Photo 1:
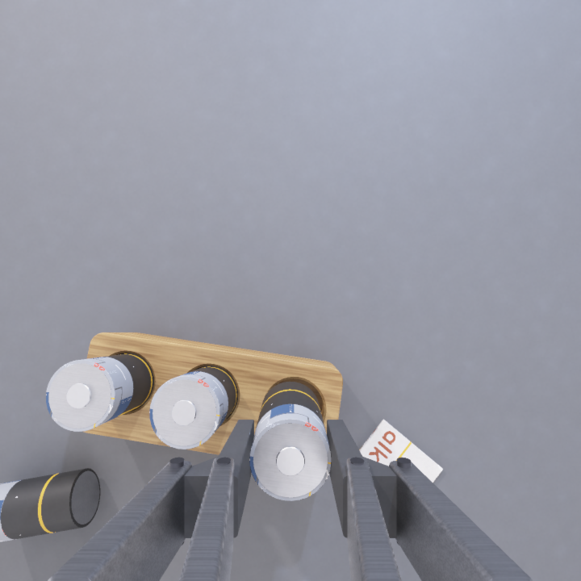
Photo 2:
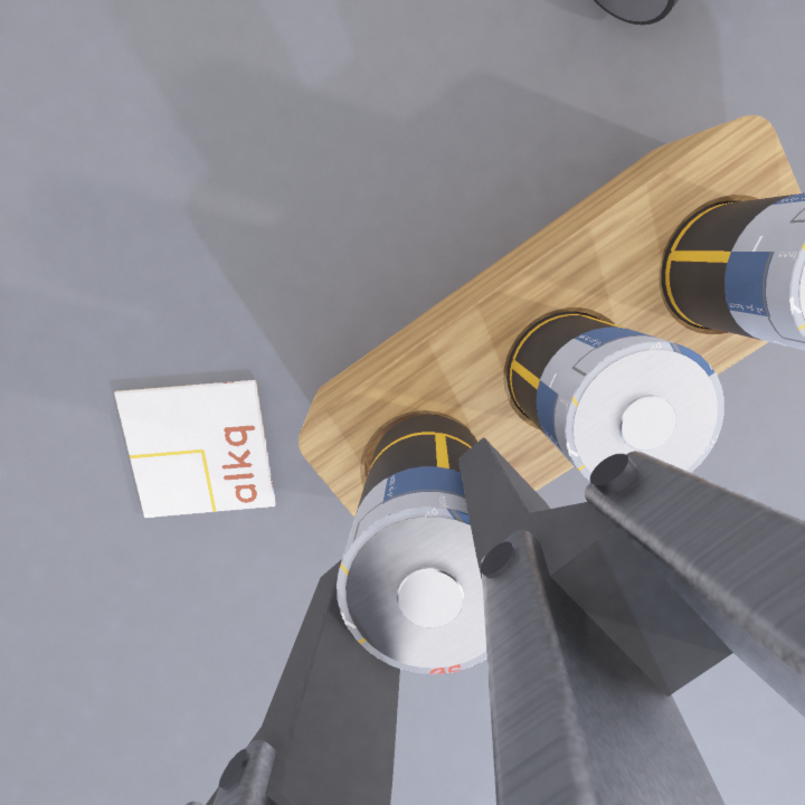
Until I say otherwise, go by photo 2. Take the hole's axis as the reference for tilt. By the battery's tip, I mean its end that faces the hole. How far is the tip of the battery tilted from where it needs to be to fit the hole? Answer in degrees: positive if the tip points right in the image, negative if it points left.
+5°

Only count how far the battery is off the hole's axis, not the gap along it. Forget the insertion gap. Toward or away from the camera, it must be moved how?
Away from the camera

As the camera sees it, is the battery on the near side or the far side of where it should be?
the near side

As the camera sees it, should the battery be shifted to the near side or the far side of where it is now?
the far side

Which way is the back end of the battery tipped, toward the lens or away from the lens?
Toward the lens

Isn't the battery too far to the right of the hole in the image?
Yes

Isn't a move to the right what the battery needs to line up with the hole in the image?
No

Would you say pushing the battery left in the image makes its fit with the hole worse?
No
